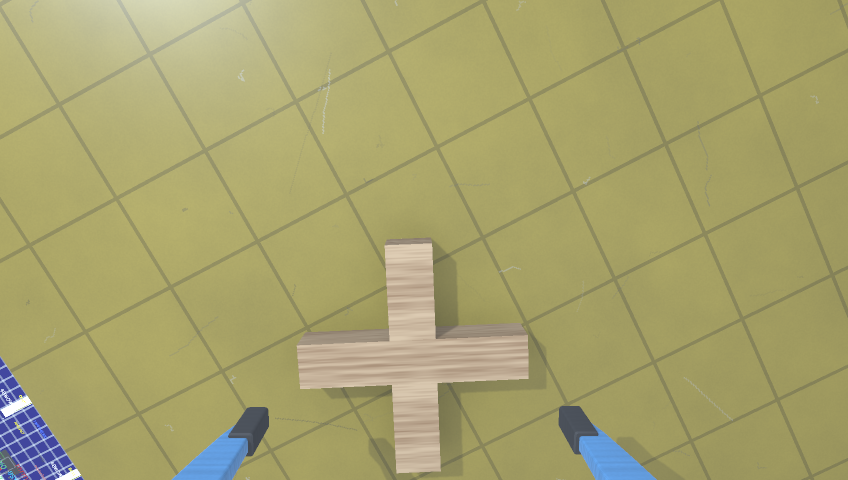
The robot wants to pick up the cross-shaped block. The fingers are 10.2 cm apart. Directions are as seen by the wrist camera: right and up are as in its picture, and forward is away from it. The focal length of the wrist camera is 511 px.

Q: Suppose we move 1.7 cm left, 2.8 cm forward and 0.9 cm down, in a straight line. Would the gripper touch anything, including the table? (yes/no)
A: no
